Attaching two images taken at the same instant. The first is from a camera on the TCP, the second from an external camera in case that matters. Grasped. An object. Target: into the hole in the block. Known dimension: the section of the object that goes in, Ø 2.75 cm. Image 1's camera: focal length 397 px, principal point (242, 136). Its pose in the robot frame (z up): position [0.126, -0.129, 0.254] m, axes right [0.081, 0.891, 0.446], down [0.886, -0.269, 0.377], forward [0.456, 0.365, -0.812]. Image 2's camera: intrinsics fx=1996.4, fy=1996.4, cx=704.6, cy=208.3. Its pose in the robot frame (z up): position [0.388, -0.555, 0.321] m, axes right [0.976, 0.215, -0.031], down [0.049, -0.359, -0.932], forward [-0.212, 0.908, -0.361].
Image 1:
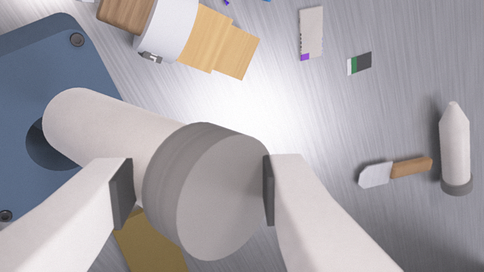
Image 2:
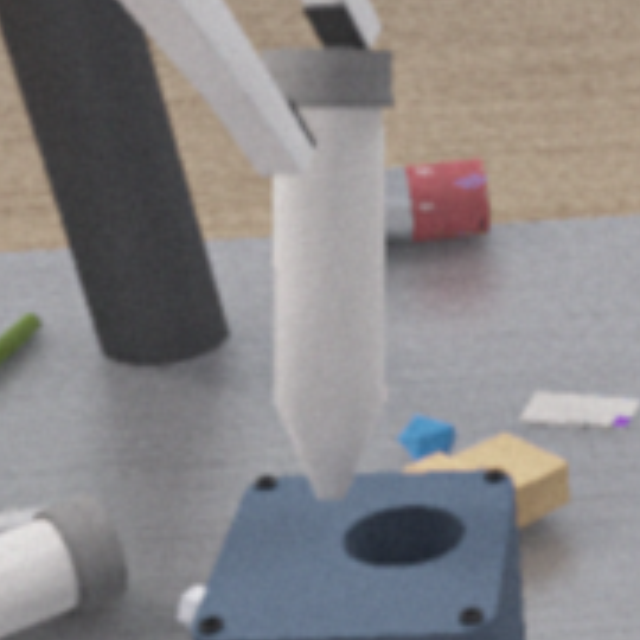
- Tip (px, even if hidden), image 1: (54, 109)
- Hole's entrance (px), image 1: (62, 142)
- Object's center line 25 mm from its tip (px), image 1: (78, 121)
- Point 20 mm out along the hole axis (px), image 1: (65, 159)
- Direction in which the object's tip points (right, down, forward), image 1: [-0.70, -0.24, 0.67]
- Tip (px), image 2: (331, 497)
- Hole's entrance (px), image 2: (404, 535)
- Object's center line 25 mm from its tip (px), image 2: (330, 401)
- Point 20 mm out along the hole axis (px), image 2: (397, 466)
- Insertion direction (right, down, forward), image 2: [0.03, 0.93, 0.36]
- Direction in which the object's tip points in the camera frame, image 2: [0.00, 1.00, 0.05]
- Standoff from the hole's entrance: 8.3 mm
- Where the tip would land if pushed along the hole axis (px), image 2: (334, 526)
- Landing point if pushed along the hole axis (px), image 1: (53, 103)

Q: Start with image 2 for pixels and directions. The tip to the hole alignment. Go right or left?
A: Right

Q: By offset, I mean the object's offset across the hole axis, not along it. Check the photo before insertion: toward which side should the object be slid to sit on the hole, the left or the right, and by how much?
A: The right, 17.2 mm

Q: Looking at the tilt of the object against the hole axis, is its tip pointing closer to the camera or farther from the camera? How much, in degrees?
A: 17.7 degrees closer

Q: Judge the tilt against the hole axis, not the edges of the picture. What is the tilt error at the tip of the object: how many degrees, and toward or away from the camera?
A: 17.7° toward the camera

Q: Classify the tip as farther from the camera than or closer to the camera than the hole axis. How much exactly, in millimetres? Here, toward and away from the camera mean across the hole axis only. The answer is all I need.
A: 9.5 mm farther

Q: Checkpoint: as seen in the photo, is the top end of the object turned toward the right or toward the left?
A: right

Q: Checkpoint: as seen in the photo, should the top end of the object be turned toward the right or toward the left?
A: left

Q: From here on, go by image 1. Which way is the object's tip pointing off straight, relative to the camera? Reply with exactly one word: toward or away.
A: away
